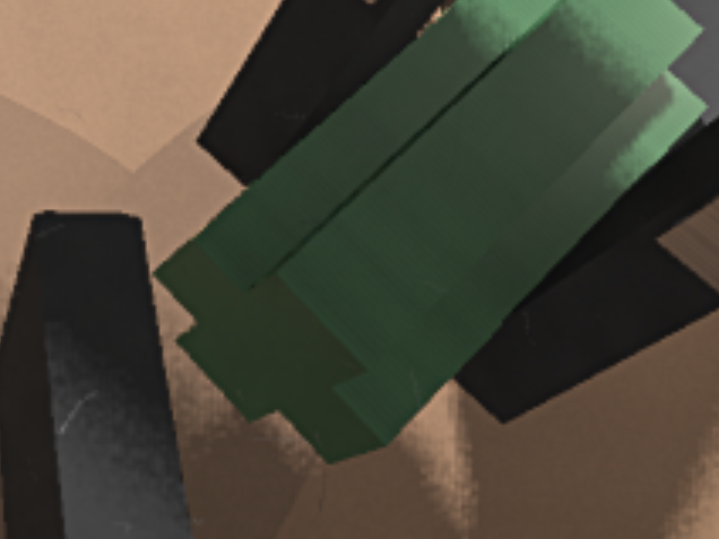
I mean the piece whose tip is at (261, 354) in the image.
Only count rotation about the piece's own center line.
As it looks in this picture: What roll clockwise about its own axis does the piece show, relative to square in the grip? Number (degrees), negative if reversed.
+7
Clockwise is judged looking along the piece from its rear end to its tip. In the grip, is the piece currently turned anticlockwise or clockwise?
anticlockwise
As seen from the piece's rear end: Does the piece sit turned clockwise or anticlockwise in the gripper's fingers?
anticlockwise
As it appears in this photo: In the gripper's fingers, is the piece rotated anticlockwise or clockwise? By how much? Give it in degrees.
clockwise, 7 deg
